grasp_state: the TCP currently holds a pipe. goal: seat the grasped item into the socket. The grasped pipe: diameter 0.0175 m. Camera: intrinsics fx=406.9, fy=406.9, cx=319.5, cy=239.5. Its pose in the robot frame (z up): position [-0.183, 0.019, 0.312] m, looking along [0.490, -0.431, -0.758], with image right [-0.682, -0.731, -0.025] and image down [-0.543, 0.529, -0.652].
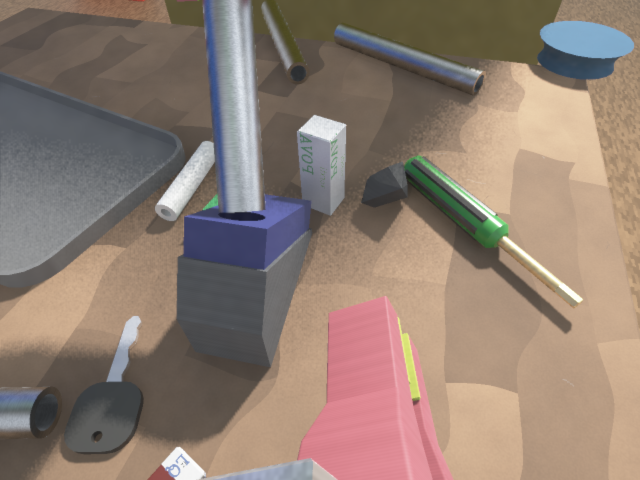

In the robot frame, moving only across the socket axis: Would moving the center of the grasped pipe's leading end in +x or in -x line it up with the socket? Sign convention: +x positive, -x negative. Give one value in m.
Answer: 0.0000

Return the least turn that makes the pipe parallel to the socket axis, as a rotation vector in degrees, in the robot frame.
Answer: [0, -10, -6]

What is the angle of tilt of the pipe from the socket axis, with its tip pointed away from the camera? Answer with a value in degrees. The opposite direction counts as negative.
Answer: -9

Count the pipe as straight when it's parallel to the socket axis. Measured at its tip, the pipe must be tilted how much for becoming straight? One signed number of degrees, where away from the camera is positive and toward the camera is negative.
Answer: +9°

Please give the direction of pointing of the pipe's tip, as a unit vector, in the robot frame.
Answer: [-0.51, 0.44, -0.74]

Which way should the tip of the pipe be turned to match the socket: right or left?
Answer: Left

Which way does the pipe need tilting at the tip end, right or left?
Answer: Left

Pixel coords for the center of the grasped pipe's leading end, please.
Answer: [242, 210]

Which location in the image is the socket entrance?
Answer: [242, 215]

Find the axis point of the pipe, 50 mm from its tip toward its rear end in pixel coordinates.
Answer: [232, 73]

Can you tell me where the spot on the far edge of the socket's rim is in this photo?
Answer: [242, 211]

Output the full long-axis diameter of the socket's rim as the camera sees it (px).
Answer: 48 px

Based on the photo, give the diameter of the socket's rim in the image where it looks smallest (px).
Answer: 10 px

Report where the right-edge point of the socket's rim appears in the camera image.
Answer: [265, 217]

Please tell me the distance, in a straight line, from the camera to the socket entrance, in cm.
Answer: 15.7 cm

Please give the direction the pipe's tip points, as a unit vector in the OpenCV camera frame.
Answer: [0.05, 0.99, 0.12]

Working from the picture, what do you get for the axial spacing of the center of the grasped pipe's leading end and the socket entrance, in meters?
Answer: 0.0019 m

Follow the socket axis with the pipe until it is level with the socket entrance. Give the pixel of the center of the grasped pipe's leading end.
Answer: [242, 215]
